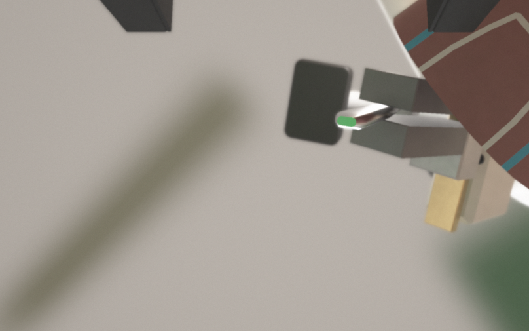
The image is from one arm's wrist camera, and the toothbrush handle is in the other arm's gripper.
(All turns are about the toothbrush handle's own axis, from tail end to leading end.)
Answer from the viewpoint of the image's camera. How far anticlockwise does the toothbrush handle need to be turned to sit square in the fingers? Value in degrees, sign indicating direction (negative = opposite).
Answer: -5
